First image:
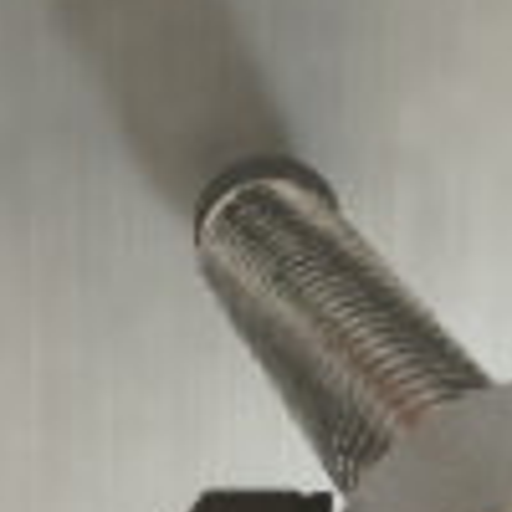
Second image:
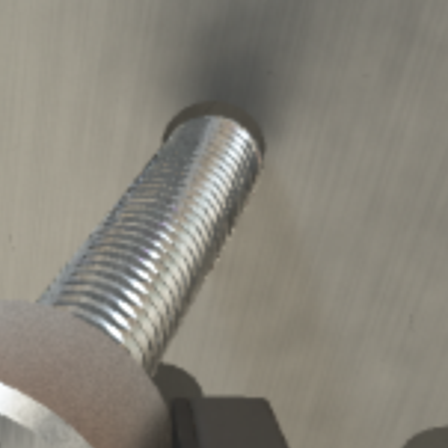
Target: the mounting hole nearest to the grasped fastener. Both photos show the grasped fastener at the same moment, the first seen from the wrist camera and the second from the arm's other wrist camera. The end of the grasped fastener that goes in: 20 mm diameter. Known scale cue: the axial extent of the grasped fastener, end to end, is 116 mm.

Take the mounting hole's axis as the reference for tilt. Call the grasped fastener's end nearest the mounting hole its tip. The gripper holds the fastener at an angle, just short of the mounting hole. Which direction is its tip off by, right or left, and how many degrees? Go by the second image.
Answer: Right, 8 degrees
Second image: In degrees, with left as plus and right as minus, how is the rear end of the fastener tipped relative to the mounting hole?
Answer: +8°
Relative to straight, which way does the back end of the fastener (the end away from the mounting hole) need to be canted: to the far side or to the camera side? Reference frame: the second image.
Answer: Far side
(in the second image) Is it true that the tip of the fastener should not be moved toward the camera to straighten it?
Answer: No
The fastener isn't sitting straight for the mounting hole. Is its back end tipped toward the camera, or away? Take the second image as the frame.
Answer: Toward
